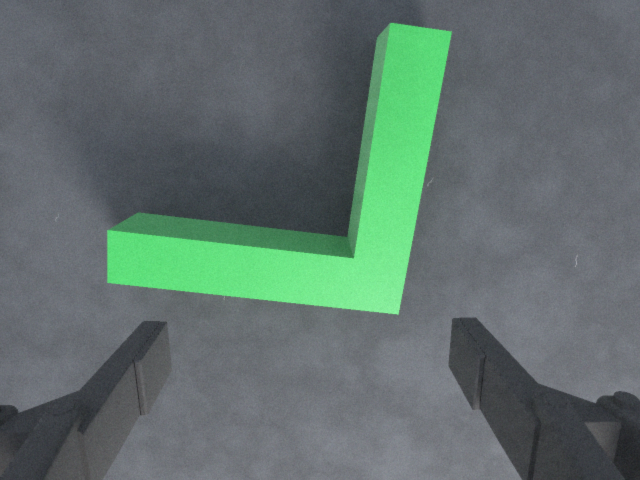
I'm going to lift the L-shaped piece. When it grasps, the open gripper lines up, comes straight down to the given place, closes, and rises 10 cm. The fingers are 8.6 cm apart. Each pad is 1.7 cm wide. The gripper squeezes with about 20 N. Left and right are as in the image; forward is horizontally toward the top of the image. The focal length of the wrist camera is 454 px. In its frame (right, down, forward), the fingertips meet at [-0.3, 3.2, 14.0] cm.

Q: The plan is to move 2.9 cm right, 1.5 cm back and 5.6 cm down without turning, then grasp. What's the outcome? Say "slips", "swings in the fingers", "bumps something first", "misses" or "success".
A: slips
